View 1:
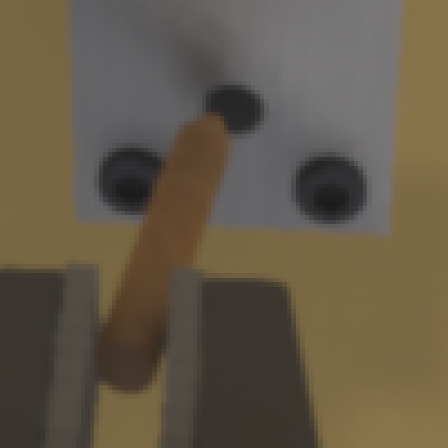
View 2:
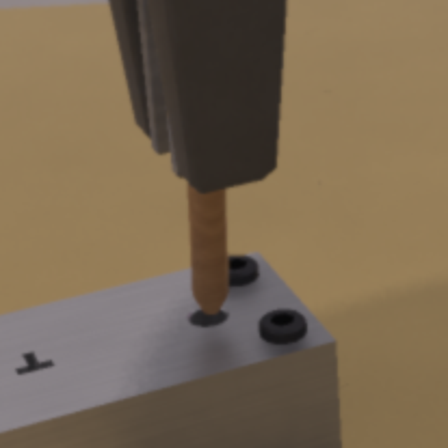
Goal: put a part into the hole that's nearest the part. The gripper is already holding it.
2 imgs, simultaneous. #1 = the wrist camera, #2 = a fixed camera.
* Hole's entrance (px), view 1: (233, 111)
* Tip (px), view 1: (210, 124)
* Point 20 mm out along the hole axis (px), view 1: (228, 260)
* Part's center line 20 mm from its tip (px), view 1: (158, 268)
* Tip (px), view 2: (211, 309)
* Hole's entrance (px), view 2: (208, 316)
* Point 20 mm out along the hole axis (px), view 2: (196, 188)
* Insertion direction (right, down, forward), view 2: [0.05, 0.91, 0.42]
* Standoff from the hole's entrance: 0.0022 m
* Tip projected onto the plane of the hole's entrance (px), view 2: (212, 322)
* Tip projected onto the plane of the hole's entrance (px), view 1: (211, 109)
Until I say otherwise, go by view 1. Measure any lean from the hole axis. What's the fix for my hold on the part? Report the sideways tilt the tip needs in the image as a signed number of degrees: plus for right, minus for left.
-10.2°
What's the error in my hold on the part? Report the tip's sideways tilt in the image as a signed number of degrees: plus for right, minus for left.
10.2°
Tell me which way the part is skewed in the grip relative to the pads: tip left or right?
Right
